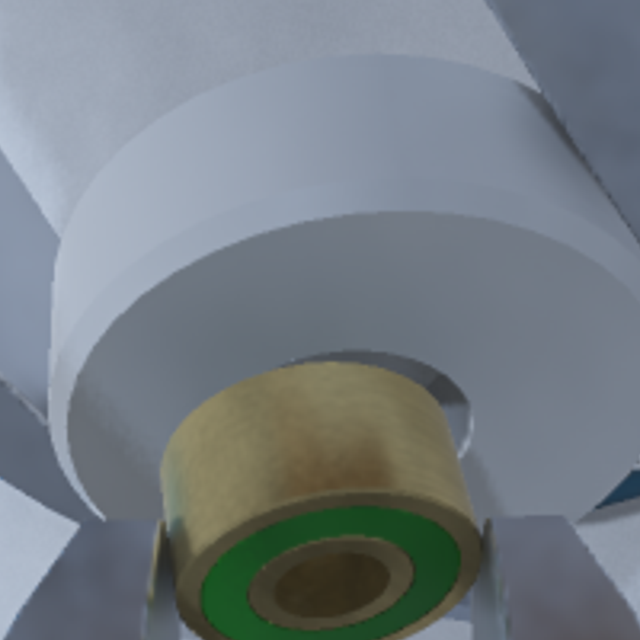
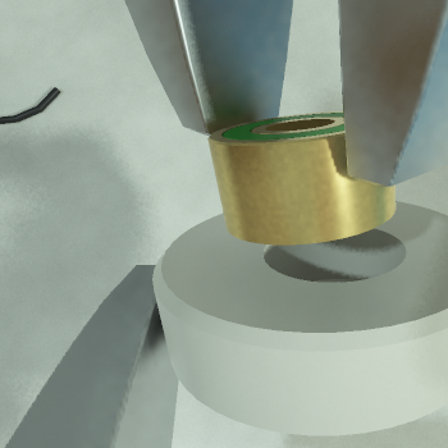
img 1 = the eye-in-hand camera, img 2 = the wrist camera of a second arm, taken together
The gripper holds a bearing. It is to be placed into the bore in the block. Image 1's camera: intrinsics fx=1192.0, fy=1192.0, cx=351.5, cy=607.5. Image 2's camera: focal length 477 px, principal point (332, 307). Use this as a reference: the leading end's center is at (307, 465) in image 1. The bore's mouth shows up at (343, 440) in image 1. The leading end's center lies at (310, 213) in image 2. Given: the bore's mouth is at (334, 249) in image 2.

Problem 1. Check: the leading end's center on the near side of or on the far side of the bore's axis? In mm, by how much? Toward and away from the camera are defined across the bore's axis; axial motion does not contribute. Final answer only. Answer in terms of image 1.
Near side, 12.0 mm
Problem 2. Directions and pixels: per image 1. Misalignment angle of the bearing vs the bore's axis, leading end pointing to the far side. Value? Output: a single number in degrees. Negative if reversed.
1
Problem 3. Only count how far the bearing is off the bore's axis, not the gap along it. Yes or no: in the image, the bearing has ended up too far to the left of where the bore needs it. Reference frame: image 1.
Yes
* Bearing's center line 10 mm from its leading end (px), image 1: (324, 550)
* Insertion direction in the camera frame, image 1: [-0.09, -0.86, 0.50]
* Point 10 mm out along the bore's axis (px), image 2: (333, 201)
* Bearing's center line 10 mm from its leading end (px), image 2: (303, 151)
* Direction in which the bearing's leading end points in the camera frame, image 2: [0.09, 0.87, 0.48]
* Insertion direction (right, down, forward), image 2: [0.02, 0.86, 0.51]
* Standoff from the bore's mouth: 11.9 mm
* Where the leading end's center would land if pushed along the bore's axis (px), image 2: (313, 277)
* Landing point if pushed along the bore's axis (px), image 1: (298, 370)
